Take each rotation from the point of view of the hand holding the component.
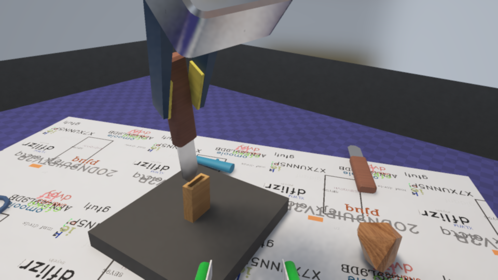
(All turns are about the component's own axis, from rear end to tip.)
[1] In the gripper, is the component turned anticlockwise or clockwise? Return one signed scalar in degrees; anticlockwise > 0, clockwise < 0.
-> 17
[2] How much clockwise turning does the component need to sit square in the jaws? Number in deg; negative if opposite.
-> 17
